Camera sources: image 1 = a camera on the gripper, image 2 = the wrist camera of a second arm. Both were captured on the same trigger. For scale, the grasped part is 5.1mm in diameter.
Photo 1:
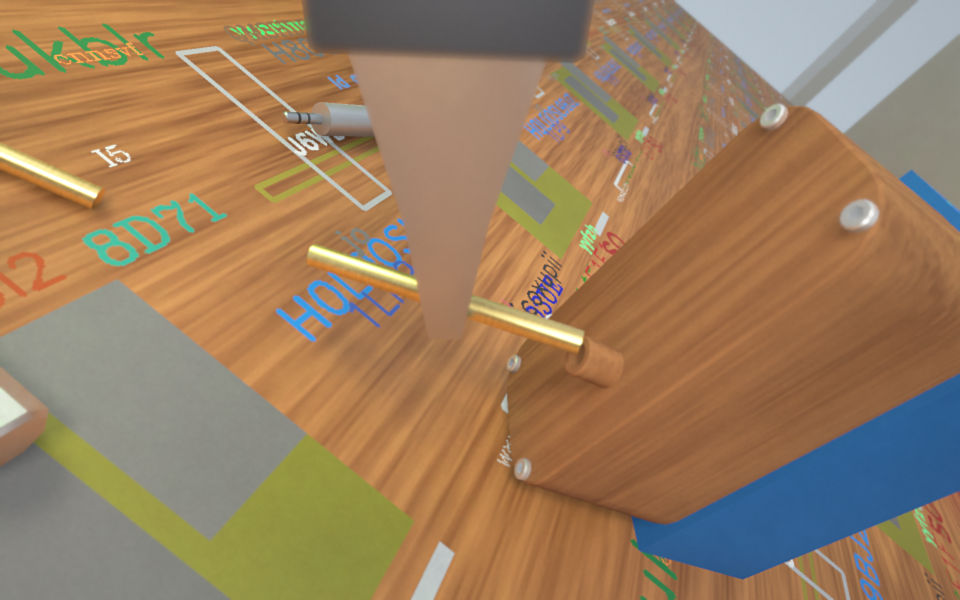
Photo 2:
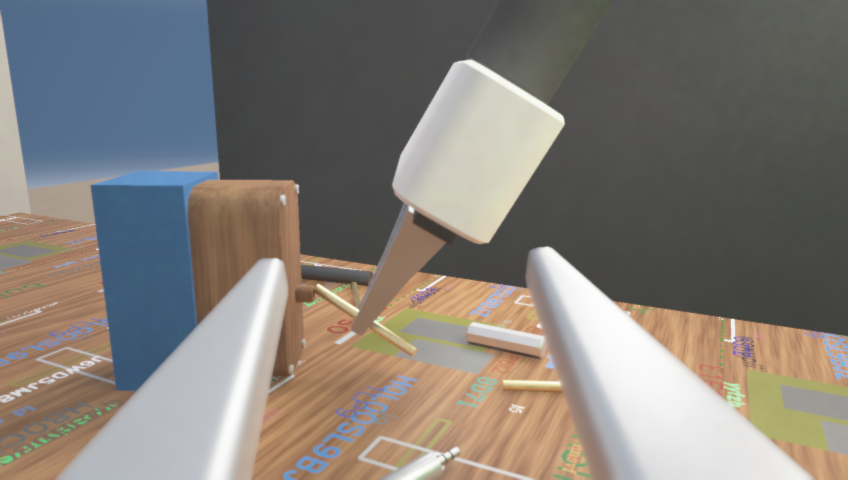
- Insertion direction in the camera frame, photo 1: [0.84, 0.38, 0.39]
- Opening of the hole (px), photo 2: (313, 293)
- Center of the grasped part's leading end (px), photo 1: (580, 342)
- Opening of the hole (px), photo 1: (576, 354)
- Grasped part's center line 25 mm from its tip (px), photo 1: (465, 304)
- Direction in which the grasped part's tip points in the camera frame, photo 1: [0.94, 0.30, -0.17]
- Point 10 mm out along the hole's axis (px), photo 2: (333, 294)
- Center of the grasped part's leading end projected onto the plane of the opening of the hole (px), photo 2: (313, 288)
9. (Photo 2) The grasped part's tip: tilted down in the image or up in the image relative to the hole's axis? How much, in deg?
31° up
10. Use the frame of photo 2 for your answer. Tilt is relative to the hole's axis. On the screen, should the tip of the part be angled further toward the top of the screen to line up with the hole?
No
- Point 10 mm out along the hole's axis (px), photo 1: (538, 337)
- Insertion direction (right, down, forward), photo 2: [-1.00, -0.01, 0.00]
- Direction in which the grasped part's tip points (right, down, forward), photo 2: [-0.83, -0.50, 0.24]
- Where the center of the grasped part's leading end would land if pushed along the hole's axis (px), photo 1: (586, 345)
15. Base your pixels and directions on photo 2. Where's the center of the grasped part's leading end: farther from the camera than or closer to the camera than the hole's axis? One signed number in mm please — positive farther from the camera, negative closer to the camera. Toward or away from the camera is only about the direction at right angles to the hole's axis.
-1
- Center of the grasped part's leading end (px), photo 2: (316, 288)
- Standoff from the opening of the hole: 2 mm
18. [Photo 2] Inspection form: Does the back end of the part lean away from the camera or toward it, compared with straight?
The back end leans 14° toward the camera.
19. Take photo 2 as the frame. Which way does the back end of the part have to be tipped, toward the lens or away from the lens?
Away from the lens
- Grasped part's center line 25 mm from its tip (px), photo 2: (355, 313)
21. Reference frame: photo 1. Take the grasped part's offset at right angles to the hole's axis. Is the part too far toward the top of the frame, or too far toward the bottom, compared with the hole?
Too far toward the top
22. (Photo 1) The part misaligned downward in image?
No
